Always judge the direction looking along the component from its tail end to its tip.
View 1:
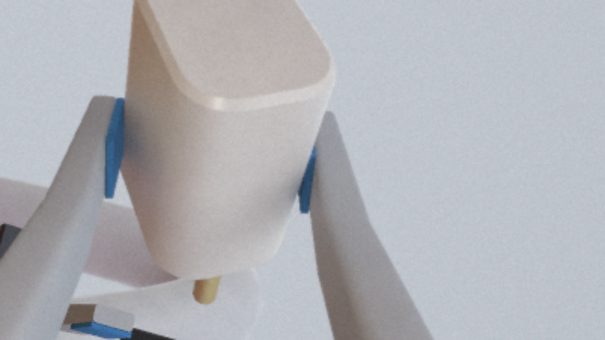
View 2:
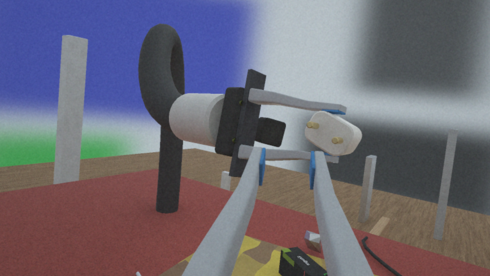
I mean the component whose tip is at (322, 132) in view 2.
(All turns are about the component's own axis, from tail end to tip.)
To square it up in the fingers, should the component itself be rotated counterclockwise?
No
